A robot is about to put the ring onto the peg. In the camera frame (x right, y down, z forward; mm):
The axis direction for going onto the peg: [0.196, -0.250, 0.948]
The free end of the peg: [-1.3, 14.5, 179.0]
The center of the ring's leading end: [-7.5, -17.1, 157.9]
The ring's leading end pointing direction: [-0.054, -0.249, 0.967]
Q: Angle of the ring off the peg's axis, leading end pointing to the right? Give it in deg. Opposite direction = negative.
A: -14
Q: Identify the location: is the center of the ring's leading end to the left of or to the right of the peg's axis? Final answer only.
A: Left
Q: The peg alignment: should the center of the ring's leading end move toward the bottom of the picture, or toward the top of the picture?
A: Down
